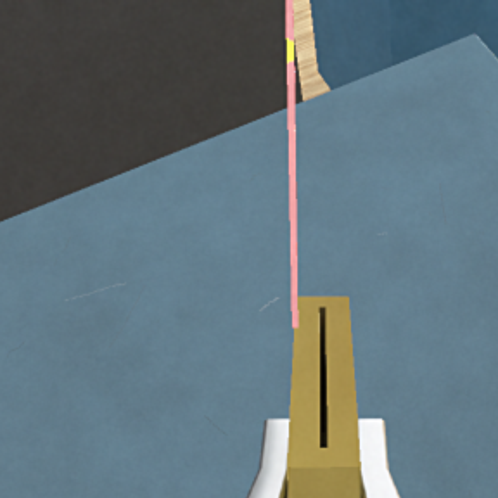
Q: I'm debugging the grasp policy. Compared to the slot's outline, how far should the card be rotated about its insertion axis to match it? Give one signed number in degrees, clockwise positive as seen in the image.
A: 2°
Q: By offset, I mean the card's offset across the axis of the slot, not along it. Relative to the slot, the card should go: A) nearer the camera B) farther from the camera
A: B
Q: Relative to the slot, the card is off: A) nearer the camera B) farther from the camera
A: A
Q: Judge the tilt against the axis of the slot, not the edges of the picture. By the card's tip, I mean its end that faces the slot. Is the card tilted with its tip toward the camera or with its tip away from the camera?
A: It's tilted 4° with its tip toward the camera.
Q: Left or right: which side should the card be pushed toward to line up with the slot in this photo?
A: right
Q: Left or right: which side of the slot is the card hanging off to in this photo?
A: left
